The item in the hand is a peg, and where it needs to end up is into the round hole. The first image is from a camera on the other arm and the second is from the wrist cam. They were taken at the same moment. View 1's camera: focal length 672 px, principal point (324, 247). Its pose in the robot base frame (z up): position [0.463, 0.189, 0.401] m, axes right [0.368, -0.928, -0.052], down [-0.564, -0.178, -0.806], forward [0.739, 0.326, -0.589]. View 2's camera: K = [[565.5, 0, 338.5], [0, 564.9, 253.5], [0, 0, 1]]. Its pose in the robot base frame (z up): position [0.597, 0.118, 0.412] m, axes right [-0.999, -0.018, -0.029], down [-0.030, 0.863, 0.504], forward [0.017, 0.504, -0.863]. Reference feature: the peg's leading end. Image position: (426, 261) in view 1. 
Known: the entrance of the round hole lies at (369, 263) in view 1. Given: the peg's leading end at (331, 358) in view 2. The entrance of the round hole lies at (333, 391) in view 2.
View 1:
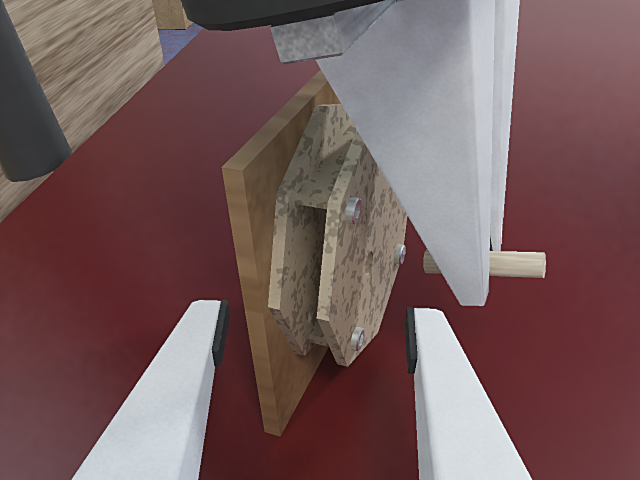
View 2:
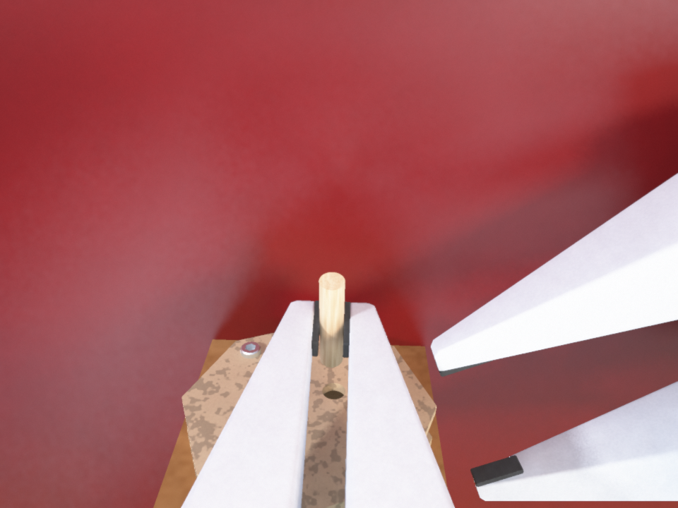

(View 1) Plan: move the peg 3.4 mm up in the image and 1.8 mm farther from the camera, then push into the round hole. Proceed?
Not yet. That move goes the wrong way. Swing the peg's tail end 8° down in the image and 7° farther from the camera, pivoting on its tip. Move the peg 3.4 mm down in the image and 1.8 mm farther from the camera. Then slide it straight in.
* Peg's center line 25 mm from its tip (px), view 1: (525, 264)
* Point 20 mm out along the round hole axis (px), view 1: (441, 277)
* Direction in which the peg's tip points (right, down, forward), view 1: [-0.90, -0.02, 0.43]
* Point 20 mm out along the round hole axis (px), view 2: (334, 337)
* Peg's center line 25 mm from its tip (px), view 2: (331, 293)
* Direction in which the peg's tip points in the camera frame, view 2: [-0.01, 0.75, 0.66]
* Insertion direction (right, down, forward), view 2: [-0.02, 0.86, 0.50]
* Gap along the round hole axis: 15.7 mm
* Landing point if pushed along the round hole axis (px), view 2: (330, 400)
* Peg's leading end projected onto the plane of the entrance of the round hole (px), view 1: (369, 250)
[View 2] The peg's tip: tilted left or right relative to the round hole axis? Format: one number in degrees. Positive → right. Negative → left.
0
